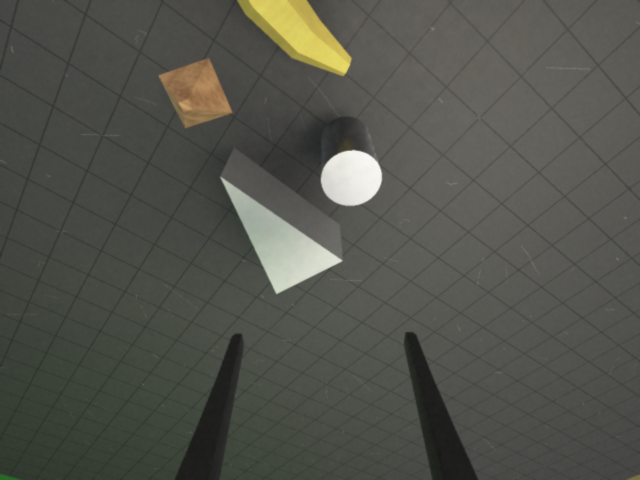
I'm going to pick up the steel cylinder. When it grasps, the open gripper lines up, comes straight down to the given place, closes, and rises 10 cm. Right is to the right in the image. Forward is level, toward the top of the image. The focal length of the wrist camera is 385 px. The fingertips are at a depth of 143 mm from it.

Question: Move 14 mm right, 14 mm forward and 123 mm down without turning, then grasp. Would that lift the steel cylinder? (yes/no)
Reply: yes

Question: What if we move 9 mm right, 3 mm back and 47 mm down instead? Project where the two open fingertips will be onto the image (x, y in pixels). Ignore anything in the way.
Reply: (278, 265) and (404, 263)

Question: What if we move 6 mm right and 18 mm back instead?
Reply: (263, 369) and (413, 367)

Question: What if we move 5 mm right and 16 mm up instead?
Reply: (251, 376) and (429, 374)

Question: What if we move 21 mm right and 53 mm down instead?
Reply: (304, 253) and (428, 252)
